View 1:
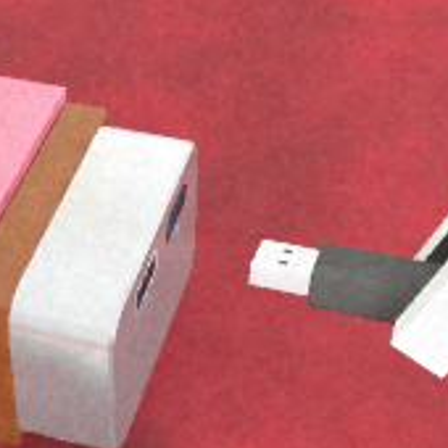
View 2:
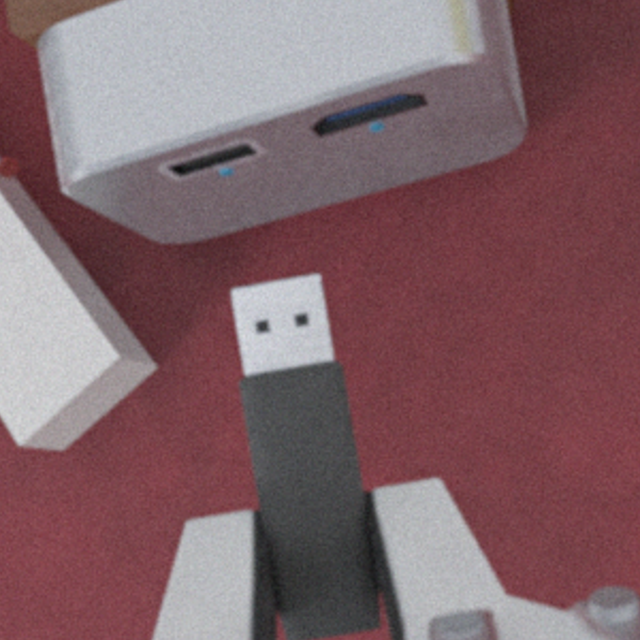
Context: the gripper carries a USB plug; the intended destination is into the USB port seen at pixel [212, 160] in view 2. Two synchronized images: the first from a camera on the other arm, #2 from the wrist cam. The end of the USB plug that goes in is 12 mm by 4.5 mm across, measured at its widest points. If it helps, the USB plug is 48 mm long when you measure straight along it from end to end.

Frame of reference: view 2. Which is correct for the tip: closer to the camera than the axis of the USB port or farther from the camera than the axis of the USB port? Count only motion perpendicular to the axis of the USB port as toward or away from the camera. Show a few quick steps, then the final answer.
View 2: tip at (276, 285), USB port at (212, 160)
View 1: tip at (255, 261), USB port at (146, 282)
Let g be the gap along the axis, d the offset away from view 2's camera, and s the offset to the right in view 2
s ≈ 5.9 mm
In view 2 it looks 16.9 mm out along the axis: 0.94 g + 0.35 d - 0.01 s = 16.9
In view 1 it looks -8.6 mm across the axis (down is positive): 0.89 d - 0.45 s = -8.6
Solving: g = 20.5 mm, d = -6.7 mm
So: Closer

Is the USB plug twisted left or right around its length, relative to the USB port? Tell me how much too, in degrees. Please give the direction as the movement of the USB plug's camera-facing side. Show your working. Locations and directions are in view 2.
Across its tip, its midline runs from (232, 293) to (320, 277)
Matched to the USB port, that would run from (235, 295) to (317, 274)
So it's rolled about 16° right
So: 16° right
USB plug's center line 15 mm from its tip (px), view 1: (330, 276)
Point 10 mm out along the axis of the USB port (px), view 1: (193, 292)
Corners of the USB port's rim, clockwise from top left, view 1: (154, 253), (154, 270), (137, 311), (137, 294)
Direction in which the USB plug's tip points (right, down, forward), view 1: [-0.94, -0.19, 0.28]
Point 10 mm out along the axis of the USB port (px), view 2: (223, 230)
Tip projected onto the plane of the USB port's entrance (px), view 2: (251, 134)
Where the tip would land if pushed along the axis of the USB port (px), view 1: (156, 241)
